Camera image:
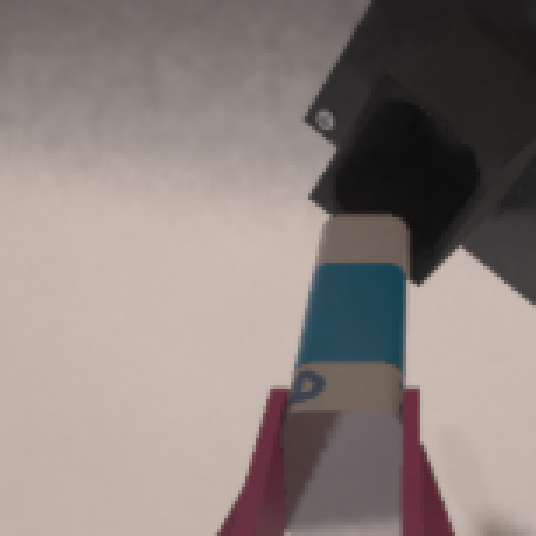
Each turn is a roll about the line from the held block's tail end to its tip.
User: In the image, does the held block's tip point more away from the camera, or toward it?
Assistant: Away
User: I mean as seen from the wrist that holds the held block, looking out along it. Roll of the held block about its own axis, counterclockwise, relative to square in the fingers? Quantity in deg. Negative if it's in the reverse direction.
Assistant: 0
